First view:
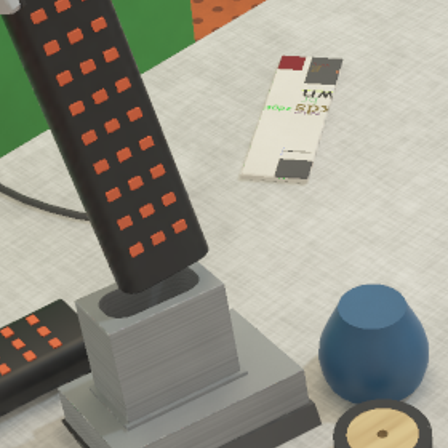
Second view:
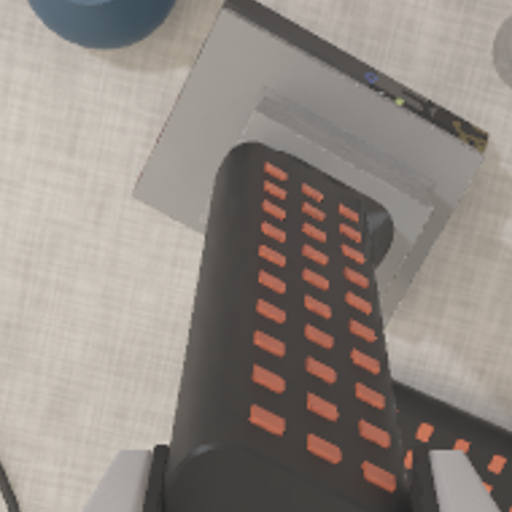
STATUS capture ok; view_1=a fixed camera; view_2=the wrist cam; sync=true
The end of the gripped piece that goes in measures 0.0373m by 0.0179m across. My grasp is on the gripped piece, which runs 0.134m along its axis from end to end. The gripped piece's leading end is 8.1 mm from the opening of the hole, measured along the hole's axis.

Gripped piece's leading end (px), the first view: x=163, y=268
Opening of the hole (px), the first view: x=149, y=291
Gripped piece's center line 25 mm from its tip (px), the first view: x=141, y=212
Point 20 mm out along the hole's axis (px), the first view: x=139, y=247
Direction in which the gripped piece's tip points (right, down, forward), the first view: [0.30, 0.83, 0.48]
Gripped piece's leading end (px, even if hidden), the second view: x=291, y=200
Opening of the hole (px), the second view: x=315, y=215
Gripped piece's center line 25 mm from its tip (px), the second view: x=291, y=240
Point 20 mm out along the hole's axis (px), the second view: x=313, y=230
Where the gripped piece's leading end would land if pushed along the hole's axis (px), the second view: x=292, y=195
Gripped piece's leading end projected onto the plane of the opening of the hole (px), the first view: x=167, y=285

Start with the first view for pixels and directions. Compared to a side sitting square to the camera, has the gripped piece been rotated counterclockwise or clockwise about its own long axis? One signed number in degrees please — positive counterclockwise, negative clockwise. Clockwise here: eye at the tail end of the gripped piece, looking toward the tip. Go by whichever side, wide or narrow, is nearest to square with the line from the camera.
14

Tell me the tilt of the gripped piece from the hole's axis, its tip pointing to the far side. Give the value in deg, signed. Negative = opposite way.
-5

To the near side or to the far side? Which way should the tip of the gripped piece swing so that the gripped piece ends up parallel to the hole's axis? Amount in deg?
Far side, 5°

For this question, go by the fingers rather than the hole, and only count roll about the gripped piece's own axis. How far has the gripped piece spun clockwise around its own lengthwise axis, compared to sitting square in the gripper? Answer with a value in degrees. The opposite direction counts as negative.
30

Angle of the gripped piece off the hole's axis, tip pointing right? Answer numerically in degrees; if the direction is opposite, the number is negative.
10

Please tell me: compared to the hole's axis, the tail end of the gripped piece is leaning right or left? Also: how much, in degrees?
Left, 10°

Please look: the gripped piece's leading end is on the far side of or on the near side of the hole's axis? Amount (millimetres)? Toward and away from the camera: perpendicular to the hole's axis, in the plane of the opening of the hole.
Far side, 1.2 mm

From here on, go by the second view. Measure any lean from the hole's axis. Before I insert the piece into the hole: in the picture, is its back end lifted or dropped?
Dropped

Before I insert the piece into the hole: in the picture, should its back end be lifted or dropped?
Lifted
